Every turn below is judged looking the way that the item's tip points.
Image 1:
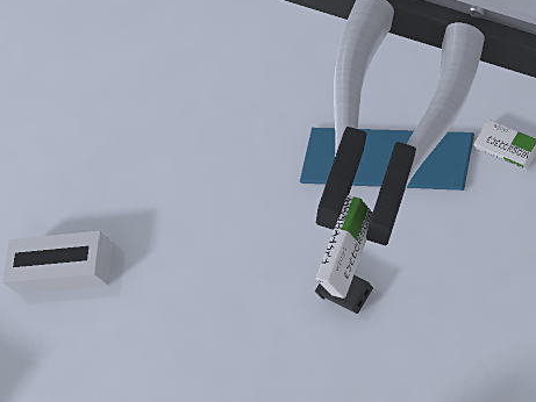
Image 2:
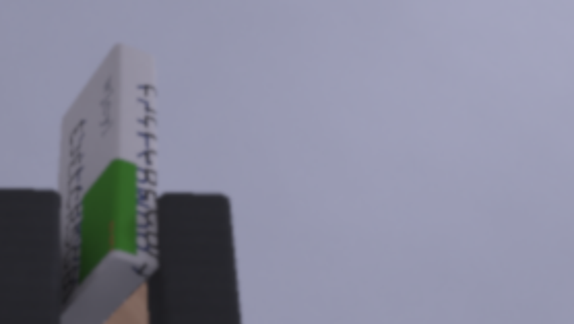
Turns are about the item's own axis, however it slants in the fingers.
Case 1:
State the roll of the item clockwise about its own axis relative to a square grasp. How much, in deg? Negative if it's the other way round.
+23

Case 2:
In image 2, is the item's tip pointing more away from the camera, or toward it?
away

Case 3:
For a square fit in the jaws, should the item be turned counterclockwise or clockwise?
counterclockwise
